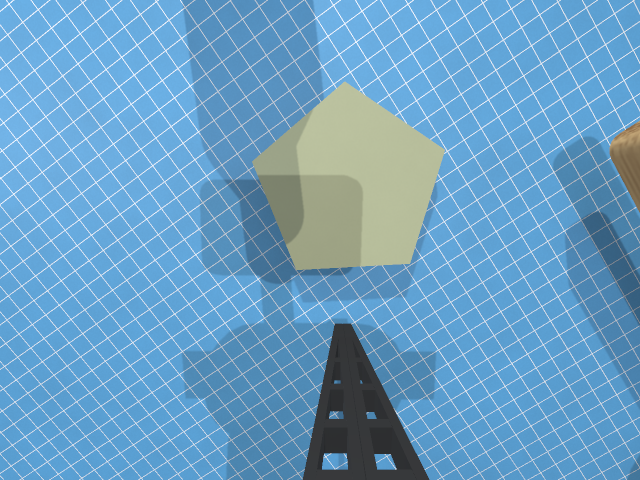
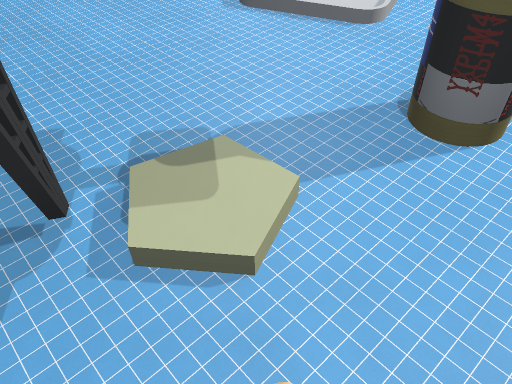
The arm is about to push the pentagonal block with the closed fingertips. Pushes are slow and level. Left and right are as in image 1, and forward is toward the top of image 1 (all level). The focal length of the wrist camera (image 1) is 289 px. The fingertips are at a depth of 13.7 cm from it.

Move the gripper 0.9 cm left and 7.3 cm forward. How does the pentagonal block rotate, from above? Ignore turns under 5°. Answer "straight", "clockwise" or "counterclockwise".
clockwise

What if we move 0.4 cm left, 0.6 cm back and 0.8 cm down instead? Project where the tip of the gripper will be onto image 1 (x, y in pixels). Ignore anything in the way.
(333, 336)
